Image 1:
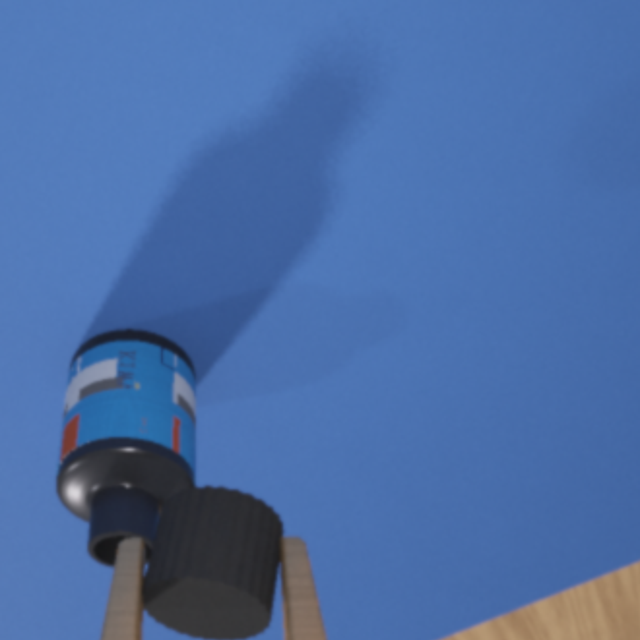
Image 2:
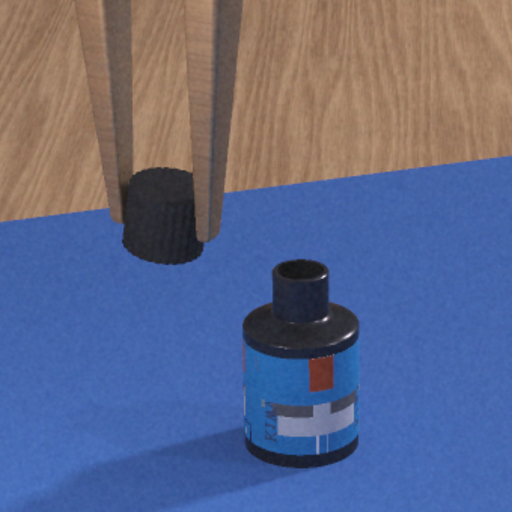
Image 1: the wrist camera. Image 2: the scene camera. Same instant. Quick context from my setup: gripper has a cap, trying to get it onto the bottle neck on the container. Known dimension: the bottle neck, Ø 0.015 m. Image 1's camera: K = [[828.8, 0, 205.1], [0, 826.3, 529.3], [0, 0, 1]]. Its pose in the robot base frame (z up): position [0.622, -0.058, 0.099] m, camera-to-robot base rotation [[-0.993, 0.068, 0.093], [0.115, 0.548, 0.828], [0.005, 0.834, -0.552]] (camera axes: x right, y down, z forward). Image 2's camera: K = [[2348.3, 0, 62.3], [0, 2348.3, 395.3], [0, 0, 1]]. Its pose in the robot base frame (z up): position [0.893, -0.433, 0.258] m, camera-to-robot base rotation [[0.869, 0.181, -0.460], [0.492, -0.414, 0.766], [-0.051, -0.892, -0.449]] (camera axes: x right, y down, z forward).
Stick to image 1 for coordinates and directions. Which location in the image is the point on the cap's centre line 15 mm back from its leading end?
(207, 600)

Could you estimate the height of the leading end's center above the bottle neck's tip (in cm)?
1.57 cm

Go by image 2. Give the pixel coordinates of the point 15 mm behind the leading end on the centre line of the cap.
(169, 192)

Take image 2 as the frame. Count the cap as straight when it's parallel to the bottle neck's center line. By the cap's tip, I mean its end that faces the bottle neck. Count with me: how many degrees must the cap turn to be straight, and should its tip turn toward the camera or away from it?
5 degrees, toward the camera.

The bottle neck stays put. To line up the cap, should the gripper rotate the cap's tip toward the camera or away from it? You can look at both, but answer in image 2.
Rotate the tip 5° toward the camera.

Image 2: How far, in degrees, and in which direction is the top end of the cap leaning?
9° to the right

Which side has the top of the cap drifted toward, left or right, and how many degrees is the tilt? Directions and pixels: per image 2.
Right, 9°

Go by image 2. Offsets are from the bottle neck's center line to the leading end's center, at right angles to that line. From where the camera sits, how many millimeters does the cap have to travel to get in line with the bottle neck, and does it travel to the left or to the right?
35.6 mm, to the right

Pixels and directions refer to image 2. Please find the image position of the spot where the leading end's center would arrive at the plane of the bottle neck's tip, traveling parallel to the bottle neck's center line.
(164, 300)

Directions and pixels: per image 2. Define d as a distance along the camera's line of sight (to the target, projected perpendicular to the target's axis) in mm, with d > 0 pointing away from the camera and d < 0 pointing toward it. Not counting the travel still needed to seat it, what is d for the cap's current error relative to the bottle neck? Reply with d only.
-17.5

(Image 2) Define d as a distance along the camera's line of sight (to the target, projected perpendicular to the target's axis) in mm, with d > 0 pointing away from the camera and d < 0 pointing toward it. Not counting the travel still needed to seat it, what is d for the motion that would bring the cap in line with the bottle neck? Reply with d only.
17.5

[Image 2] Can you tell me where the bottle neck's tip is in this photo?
(300, 270)

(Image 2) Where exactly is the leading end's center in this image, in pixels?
(162, 245)

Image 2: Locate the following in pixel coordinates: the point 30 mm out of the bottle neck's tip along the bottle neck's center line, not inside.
(299, 163)

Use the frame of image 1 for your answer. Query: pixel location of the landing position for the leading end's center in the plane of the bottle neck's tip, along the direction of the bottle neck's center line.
(220, 450)

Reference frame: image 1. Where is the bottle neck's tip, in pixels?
(122, 551)

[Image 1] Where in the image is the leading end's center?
(222, 522)

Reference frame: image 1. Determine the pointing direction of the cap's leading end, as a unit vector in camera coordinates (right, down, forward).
[0.17, -0.83, 0.53]

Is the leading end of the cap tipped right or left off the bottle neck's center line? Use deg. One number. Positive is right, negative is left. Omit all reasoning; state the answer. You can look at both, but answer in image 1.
10

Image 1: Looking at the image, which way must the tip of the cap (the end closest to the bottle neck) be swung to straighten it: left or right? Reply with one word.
left
